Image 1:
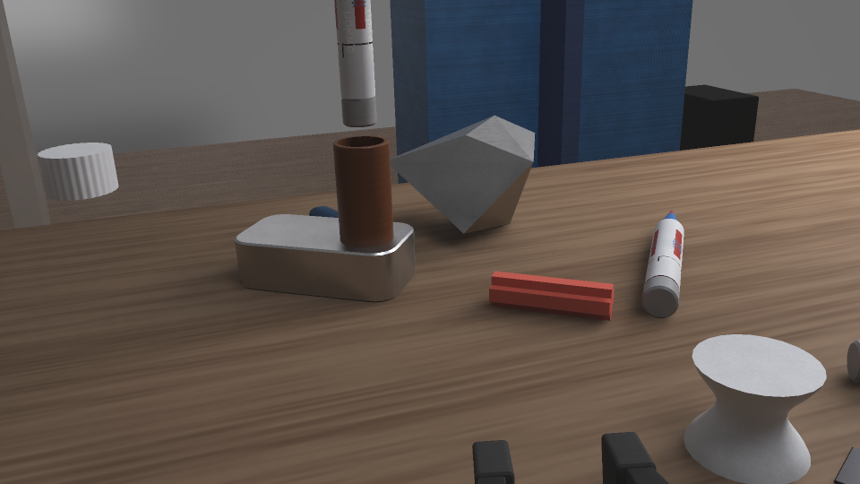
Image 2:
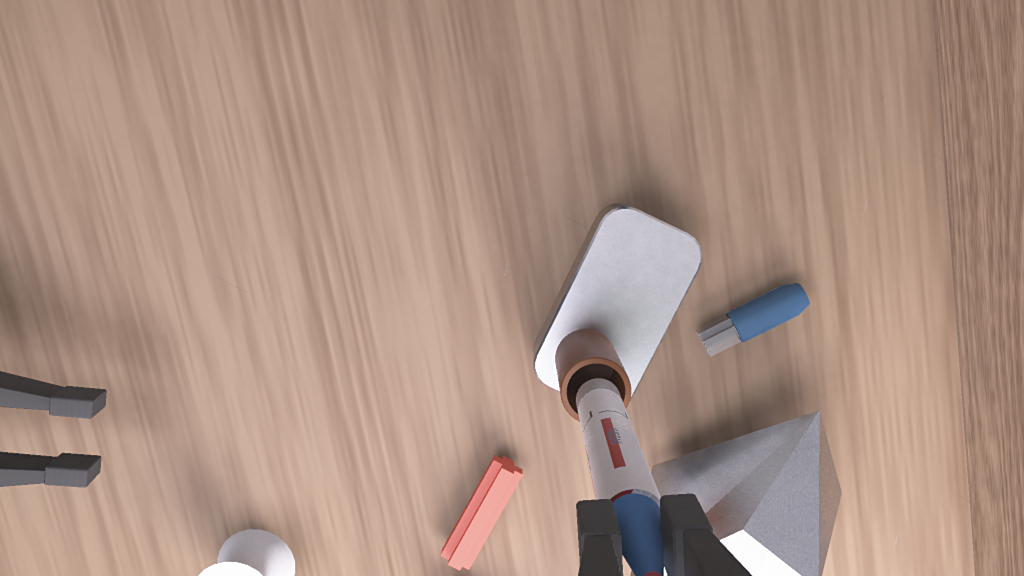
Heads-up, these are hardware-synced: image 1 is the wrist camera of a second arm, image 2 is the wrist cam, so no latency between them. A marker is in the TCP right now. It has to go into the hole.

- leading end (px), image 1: (360, 124)
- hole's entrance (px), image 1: (360, 141)
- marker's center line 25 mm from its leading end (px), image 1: (356, 67)
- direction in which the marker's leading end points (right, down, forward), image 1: [0.03, 0.93, 0.36]
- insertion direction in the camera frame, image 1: [0.03, 0.94, 0.35]
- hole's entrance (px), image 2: (595, 391)
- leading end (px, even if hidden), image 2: (597, 398)
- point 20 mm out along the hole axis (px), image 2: (601, 409)
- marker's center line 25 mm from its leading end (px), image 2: (605, 423)
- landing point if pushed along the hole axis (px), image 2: (595, 392)
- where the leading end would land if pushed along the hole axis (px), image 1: (361, 141)
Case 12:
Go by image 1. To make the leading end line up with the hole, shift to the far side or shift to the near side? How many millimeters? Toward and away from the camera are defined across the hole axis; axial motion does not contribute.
0.1 mm to the far side
